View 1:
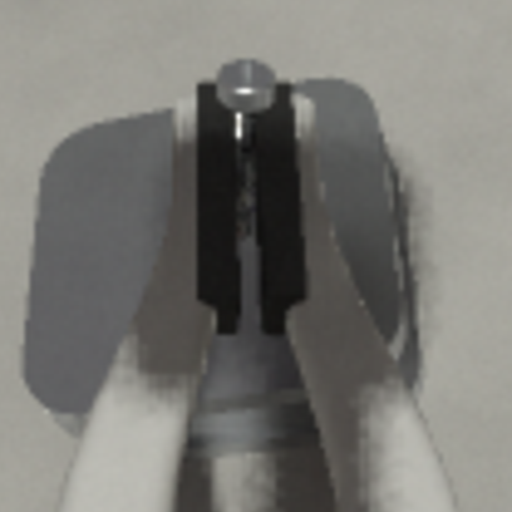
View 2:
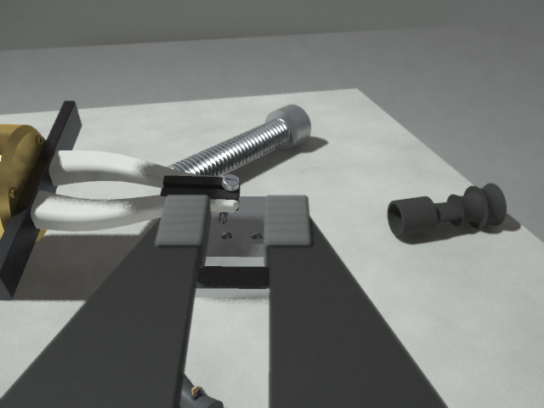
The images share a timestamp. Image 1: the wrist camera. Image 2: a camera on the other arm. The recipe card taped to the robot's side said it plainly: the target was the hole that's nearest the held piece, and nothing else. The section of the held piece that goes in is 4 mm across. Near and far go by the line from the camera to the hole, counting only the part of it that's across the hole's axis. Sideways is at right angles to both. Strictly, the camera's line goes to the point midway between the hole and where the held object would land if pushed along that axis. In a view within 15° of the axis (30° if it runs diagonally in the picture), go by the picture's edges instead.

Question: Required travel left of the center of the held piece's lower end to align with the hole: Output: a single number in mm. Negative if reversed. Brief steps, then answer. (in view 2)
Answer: Tip at (222, 221), hole at (226, 235)
Gap along the axis ≈ 5.9 mm
Pushed straight in, it lands at (222, 231)
Its miss has a component of 3.7 px left
Scale that way ≈ 2.06 px/mm
Offset = 3.7 / 2.06 = 1.8 mm
Answer: -1.8
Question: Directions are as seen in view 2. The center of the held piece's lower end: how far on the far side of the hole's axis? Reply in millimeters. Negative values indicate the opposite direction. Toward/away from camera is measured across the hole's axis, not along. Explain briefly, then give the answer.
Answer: View 2: tip at (222, 221), hole at (226, 235)
View 1: tip at (240, 231), hole at (274, 233)
Let g be the gap along the axis, d the offset away from view 2's camera, and s the offset to the right in view 2
s ≈ -1.8 mm
In view 2 it looks 7.1 mm out along the axis: 0.85 g + 0.53 d = 7.1
In view 1 it looks -4.2 mm across the axis (right is positive): -0.97 d + 0.23 s = -4.2
Solving: g = 5.9 mm, d = 3.9 mm
Answer: +3.9
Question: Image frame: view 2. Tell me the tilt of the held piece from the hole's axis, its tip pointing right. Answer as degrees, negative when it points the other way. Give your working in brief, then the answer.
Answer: Tip at (222, 221)
20 mm back along its center line: (228, 193)
If it were straight, that would be at (219, 184)
The difference has a component of 7.8 px right
At about 2.17 px/mm, that's 7.8 / 2.17 = 3.6 mm
Its rear end leans asin(3.6 / 20) = 10° that way, so its tip points left
Answer: -10
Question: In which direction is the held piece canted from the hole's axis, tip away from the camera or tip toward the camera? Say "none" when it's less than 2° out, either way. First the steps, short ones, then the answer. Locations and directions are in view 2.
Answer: If it were straight, the held piece would be seen about 60° from end-on
It's seen about 41° from end-on
Its rear end leans 60 - 41 = 19° toward the camera, so its tip points away from the camera
Answer: Away
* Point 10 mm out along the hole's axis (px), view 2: (225, 217)
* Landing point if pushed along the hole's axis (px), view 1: (251, 250)
